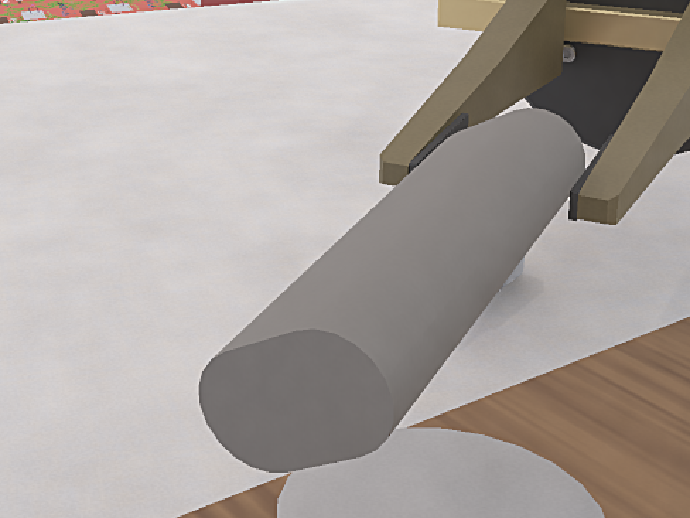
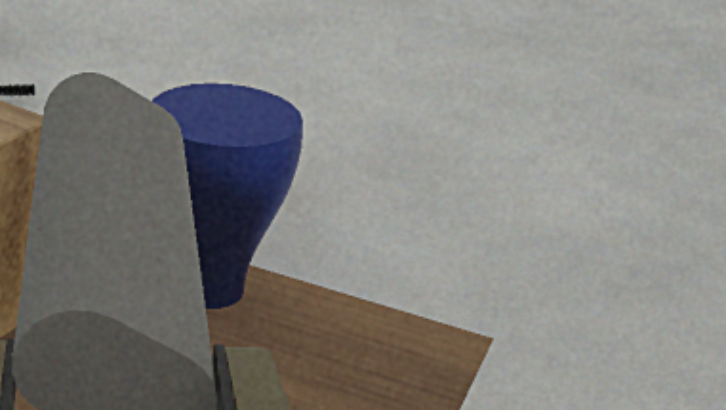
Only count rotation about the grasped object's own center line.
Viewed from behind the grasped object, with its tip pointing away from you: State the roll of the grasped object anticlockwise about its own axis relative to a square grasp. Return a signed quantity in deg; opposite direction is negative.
-29.4
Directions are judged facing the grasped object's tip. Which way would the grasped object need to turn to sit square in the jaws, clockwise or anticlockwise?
Clockwise
